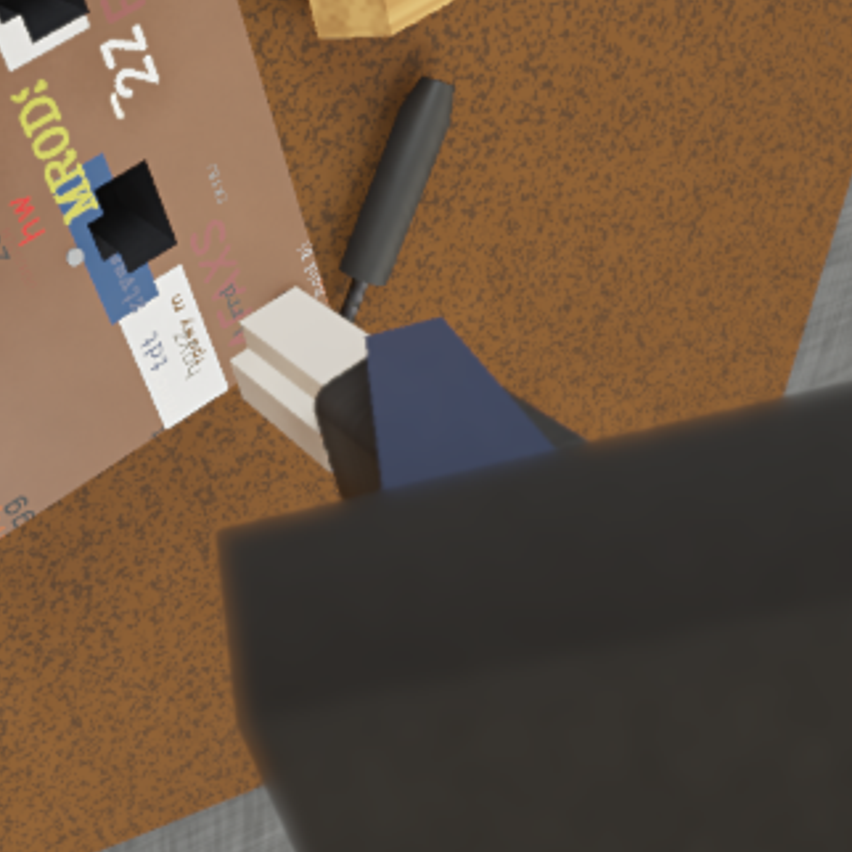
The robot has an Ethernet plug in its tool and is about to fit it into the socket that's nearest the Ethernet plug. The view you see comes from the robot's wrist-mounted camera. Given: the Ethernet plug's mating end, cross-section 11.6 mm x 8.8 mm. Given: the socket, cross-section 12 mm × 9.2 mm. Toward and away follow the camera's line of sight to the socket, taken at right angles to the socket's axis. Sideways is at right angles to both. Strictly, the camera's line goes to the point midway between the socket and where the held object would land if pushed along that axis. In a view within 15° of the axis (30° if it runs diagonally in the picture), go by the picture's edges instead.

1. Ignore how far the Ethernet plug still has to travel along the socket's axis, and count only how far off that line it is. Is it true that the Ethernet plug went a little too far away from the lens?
Yes

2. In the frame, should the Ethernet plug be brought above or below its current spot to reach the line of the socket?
Above

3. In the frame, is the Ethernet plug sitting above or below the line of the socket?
Below
